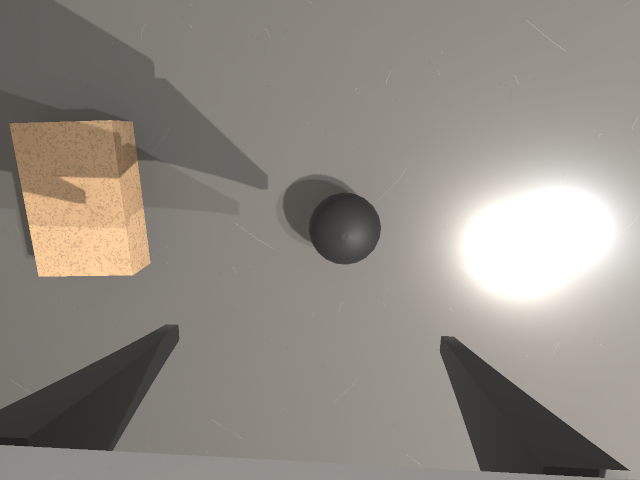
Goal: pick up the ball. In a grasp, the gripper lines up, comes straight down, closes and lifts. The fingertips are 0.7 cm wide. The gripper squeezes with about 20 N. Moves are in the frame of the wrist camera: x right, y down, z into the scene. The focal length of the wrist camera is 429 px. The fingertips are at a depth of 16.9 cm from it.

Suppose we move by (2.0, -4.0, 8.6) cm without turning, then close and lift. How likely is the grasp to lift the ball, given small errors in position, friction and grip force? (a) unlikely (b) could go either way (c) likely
a

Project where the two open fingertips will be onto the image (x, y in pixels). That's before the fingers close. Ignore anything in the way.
(260, 234) and (433, 240)

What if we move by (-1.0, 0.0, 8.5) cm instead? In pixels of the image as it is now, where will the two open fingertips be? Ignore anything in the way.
(209, 301) and (383, 308)

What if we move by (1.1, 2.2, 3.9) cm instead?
(227, 359) and (440, 368)

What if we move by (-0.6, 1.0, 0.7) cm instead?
(169, 352) and (419, 364)

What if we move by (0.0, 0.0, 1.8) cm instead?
(192, 323) and (428, 333)
